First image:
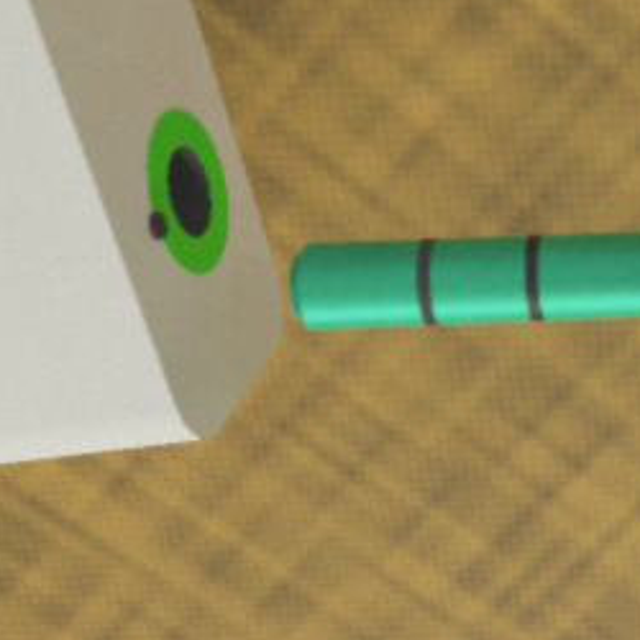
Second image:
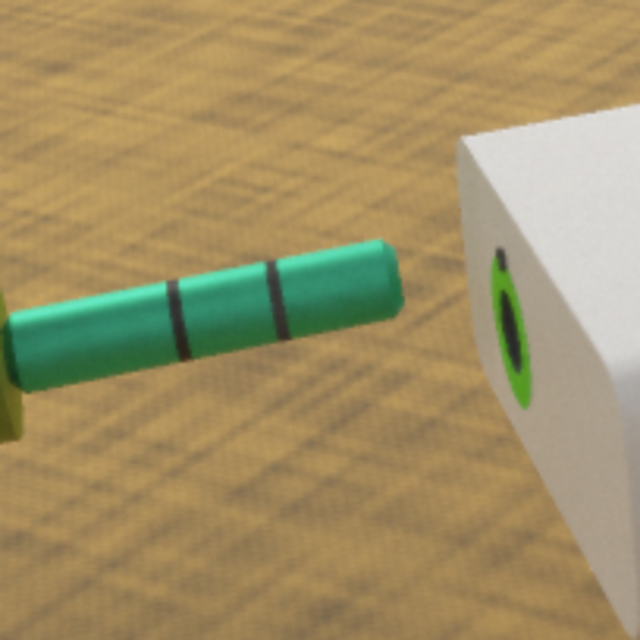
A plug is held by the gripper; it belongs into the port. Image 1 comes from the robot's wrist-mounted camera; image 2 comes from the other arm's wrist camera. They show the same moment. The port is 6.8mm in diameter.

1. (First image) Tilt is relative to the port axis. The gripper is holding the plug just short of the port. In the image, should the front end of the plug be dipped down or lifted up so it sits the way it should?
down
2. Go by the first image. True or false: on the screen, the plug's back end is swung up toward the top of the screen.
False
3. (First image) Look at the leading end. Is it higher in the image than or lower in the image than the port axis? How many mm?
lower, 7.7 mm
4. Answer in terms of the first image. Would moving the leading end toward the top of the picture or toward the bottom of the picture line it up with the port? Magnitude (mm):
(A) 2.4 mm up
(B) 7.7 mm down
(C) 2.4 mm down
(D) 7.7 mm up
D
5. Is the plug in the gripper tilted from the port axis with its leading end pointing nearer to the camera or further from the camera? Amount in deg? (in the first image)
nearer, 5°
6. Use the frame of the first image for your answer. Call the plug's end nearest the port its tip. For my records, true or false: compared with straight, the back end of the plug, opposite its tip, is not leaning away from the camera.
False
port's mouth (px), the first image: (189, 191)
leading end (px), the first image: (298, 286)
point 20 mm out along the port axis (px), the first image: (465, 159)
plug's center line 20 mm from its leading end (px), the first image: (579, 276)
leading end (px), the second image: (400, 276)
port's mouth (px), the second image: (511, 331)
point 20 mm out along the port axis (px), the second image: (251, 386)
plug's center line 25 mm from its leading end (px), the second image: (73, 342)
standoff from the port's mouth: 6.9 mm
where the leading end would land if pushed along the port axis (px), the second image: (486, 258)
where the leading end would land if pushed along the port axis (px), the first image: (203, 298)
